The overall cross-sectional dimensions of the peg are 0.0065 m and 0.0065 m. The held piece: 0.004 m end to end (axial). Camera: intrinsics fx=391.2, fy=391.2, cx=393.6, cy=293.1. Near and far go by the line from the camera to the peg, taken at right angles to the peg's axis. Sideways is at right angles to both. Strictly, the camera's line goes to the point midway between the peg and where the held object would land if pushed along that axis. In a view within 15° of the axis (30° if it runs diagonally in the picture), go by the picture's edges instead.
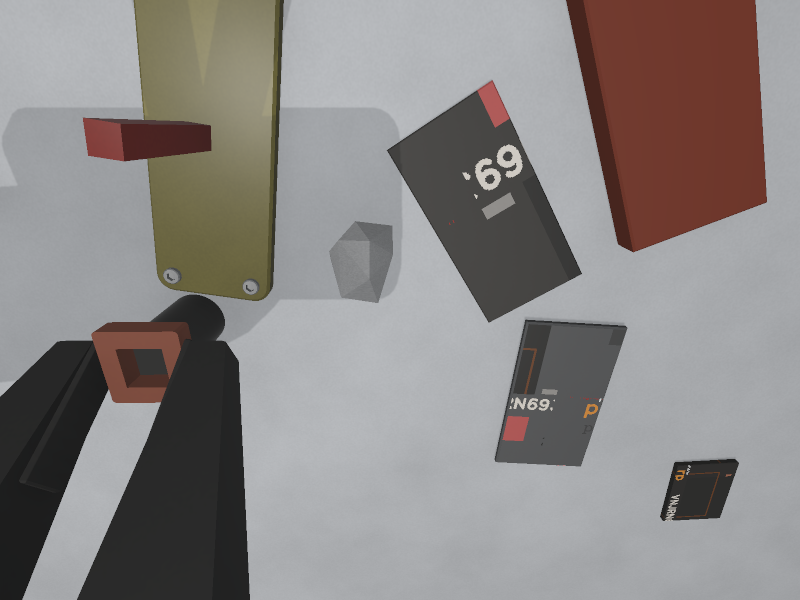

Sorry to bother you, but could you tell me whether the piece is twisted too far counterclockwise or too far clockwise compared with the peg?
Counterclockwise
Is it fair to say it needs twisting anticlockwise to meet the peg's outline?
No
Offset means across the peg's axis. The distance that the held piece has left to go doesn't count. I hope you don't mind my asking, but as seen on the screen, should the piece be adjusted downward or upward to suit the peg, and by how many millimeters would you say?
Upward, 37 mm
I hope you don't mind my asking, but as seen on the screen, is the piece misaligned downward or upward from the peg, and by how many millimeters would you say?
Downward, 37 mm
